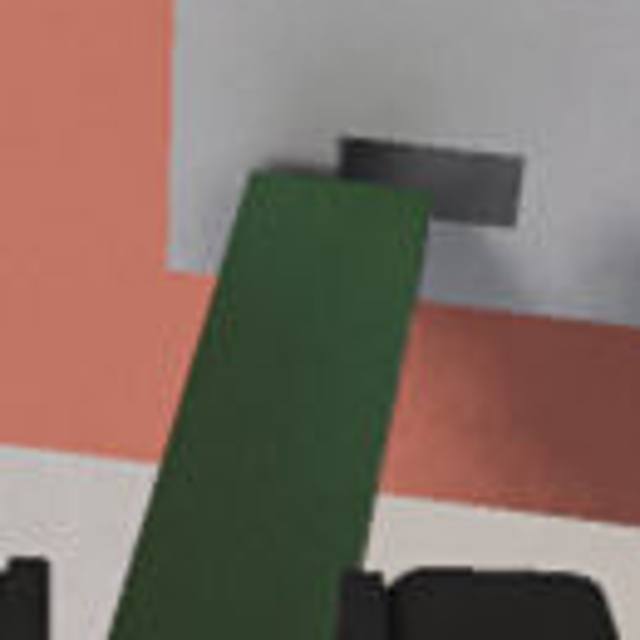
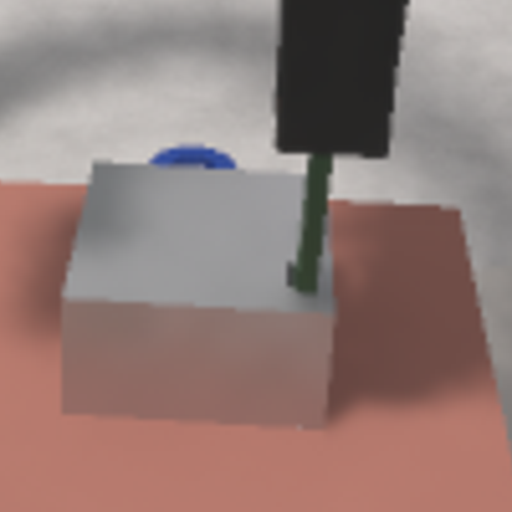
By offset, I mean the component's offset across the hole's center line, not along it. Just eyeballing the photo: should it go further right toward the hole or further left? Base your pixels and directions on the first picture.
It should go further right.
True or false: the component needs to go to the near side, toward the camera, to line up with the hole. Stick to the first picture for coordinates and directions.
True
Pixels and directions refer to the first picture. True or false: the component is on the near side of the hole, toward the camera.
False
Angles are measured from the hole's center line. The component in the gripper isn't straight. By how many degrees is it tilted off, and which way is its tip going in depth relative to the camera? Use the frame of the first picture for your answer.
2°, tip toward the camera
